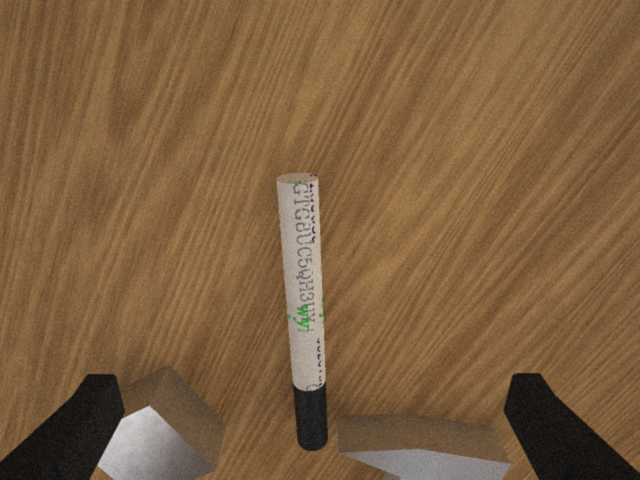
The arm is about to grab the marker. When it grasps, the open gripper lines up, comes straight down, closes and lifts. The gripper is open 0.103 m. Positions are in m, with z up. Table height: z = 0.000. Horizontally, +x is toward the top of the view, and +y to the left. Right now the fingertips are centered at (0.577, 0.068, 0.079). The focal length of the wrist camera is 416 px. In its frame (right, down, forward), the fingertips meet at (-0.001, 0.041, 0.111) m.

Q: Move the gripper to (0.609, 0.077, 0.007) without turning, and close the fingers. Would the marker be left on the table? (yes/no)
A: no
